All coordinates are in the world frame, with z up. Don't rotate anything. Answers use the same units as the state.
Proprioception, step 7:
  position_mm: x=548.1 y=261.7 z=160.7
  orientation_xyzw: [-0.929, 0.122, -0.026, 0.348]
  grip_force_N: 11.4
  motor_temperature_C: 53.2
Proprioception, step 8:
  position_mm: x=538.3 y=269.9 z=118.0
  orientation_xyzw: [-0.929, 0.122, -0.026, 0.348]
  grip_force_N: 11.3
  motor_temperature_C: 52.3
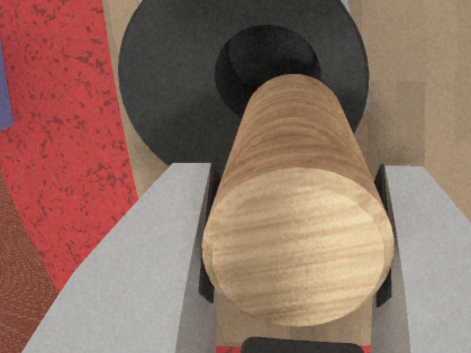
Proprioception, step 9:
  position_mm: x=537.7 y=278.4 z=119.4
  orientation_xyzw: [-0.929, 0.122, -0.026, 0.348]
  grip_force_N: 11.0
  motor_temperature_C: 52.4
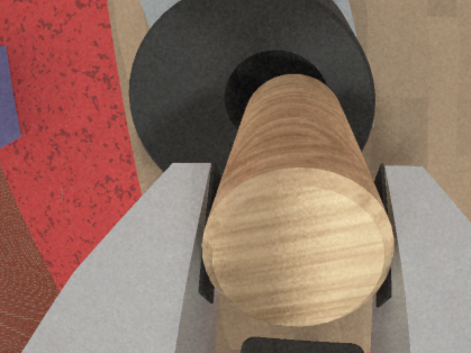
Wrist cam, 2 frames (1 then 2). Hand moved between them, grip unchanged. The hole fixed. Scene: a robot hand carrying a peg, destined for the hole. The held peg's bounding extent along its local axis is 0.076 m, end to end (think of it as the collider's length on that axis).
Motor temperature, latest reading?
52.4 C
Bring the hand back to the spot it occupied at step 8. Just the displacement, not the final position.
x=0.6 y=-8.5 z=-1.4
